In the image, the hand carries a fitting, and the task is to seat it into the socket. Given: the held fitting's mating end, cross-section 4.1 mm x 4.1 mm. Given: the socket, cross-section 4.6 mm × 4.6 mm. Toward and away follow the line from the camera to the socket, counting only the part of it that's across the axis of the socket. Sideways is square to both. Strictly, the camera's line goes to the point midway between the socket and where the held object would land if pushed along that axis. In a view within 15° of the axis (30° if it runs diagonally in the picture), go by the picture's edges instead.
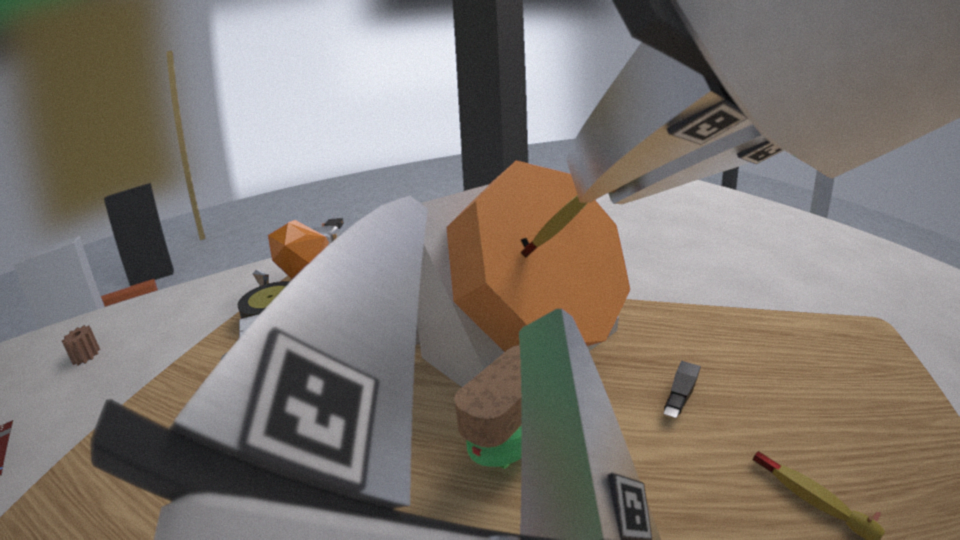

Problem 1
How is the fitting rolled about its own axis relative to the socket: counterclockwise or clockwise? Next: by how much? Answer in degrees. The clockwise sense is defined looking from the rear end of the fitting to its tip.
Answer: Hard to tell from this view: somewhere between 2 degrees counterclockwise and 40 degrees counterclockwise. A closer look or another angle would help.
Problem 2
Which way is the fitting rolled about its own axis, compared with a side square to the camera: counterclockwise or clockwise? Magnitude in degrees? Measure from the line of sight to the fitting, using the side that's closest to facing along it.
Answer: Hard to tell from this view: somewhere between 31 degrees clockwise and 7 degrees counterclockwise. I'd look again from closer, or from another side.
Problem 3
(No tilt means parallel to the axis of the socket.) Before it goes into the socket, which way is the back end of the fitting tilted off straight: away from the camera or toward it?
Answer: The back end is tilted 6° toward the camera.
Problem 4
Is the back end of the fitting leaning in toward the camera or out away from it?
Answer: toward
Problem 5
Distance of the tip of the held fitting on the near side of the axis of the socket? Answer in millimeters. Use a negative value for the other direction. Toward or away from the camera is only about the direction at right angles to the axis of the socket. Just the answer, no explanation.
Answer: 4.3
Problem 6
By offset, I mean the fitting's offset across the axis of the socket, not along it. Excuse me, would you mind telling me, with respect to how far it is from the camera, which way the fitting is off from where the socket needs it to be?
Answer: Too near the camera
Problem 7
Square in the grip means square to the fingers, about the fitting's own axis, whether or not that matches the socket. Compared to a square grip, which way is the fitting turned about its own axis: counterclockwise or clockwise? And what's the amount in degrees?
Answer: Can't tell exactly from this view: somewhere between 10 degrees counterclockwise and 48 degrees counterclockwise. I'd look again from closer, or from another side.
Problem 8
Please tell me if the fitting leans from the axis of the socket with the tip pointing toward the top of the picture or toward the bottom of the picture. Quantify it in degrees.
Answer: Down, 7 degrees
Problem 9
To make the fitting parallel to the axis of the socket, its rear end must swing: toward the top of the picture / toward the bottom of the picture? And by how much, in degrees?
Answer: Down, 7 degrees
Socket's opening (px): (525, 242)
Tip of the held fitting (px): (525, 253)
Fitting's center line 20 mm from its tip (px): (544, 234)
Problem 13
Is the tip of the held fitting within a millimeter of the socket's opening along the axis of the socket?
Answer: Yes
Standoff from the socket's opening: 0.7 mm
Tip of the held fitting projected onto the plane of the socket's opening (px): (524, 253)
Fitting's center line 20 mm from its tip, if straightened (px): (551, 237)
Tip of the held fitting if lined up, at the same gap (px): (526, 241)
